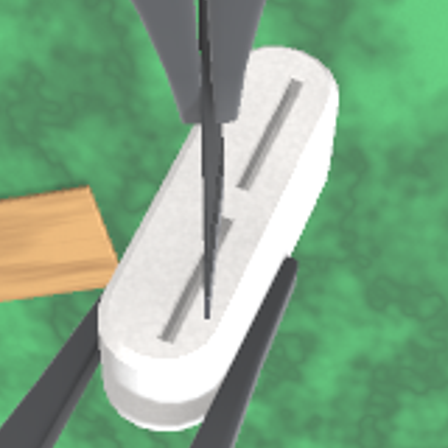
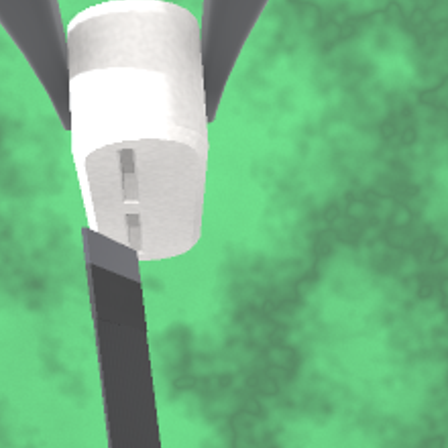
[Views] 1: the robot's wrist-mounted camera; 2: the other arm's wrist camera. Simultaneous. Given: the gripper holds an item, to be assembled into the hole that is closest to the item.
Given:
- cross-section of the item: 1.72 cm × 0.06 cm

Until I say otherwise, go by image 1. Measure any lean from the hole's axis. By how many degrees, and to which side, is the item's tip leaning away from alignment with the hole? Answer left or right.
2 degrees, right

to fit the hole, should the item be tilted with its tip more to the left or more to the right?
left

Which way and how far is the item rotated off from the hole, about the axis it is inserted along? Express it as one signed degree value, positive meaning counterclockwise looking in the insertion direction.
+18°

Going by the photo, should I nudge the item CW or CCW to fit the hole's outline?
Nudge it 18° CW.

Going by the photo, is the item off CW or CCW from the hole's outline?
It's off 18° CCW.

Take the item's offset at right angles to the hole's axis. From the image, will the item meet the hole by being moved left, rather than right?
Yes

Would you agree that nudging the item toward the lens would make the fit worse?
Yes

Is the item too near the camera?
Yes

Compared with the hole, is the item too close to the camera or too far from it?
Too close

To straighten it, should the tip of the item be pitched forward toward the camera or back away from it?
The tip should be pitched back away from the camera.

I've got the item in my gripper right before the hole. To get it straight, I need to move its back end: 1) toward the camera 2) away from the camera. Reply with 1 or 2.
1

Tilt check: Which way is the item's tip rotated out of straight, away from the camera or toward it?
The tip is rotated 6° toward the camera.

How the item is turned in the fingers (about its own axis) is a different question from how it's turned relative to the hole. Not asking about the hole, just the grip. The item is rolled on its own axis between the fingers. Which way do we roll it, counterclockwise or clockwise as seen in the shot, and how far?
Counterclockwise, 9°
